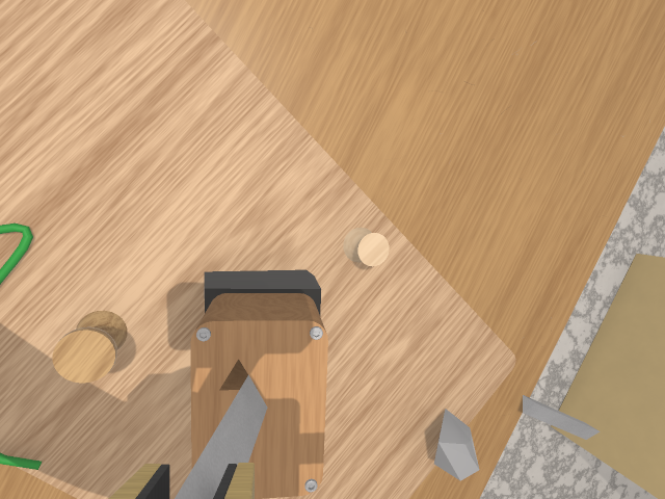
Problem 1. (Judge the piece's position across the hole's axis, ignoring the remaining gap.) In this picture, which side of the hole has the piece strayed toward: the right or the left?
It has strayed toward the right.
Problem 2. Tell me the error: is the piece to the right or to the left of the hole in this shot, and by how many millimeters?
To the right, 5.3 millimeters
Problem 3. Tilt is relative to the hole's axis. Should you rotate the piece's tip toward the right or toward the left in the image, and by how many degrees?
Toward the left, 8.0°
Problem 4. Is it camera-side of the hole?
No.
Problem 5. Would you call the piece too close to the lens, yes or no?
No
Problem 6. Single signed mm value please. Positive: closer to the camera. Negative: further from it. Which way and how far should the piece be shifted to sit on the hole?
3.0
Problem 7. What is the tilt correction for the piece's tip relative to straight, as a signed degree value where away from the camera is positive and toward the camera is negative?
-7.1°
